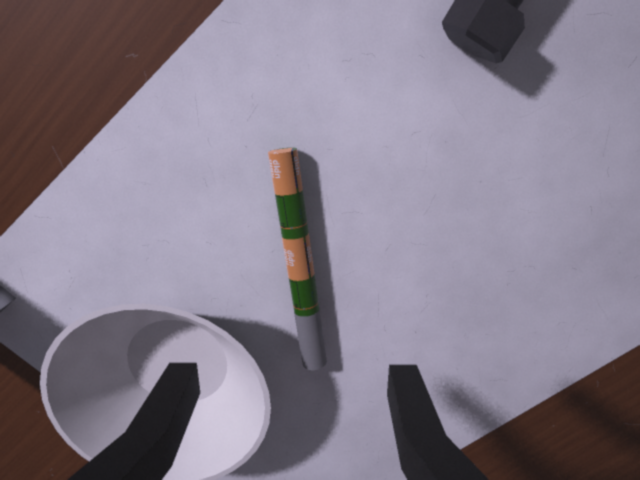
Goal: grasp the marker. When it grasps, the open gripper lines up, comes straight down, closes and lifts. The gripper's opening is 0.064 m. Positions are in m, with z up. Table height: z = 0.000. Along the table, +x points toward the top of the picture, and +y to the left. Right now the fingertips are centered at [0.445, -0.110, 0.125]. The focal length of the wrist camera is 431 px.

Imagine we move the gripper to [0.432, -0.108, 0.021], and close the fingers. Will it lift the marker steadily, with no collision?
No

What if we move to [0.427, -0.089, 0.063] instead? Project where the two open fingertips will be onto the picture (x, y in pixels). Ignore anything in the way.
[195, 325] and [326, 326]

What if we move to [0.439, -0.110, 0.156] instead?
[172, 469] and [401, 471]

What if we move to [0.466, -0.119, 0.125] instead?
[222, 327] and [421, 329]

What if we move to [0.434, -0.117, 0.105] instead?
[234, 366] and [397, 368]
